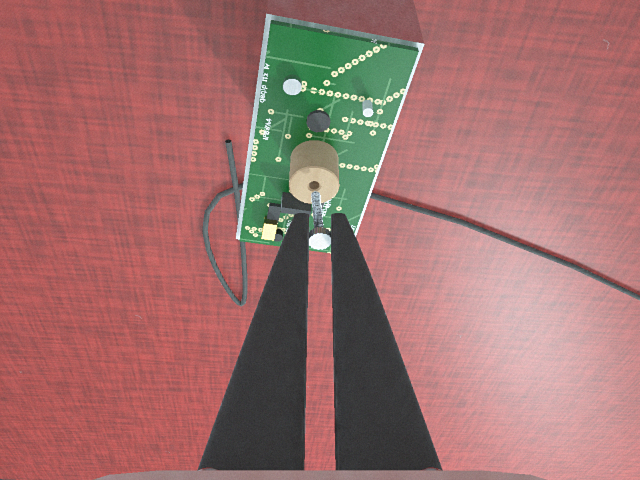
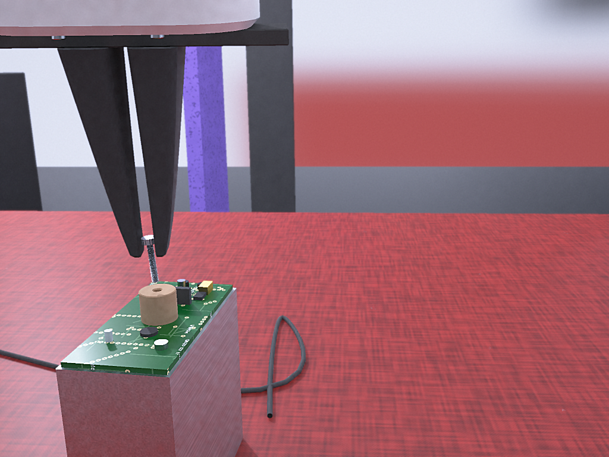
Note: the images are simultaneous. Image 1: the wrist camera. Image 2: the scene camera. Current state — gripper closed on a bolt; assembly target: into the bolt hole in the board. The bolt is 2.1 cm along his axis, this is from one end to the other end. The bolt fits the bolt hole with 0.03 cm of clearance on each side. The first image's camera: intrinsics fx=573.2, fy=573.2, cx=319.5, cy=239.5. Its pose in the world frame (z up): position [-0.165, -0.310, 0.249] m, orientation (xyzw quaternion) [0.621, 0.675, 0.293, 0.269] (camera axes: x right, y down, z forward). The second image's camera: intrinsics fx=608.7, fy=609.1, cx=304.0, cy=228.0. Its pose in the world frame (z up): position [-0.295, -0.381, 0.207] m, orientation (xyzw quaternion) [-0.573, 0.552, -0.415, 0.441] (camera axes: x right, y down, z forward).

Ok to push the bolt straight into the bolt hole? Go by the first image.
No. Tilt the bolt's back end 4.0 degrees left, pivoting on its tip. Move the bolt 1 mm left. Then push it straight in.
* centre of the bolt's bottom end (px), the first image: (315, 194)
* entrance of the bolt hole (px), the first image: (314, 186)
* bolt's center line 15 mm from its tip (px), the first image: (318, 227)
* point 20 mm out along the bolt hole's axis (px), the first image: (313, 229)
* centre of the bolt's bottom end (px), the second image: (155, 281)
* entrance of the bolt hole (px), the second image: (157, 289)
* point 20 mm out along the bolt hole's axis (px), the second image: (153, 247)
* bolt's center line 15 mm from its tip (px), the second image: (150, 250)
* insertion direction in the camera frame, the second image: [0.01, 0.96, 0.27]
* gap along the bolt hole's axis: 4 mm
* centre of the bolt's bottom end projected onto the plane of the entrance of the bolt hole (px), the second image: (156, 289)
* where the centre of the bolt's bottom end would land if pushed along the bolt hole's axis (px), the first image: (315, 186)
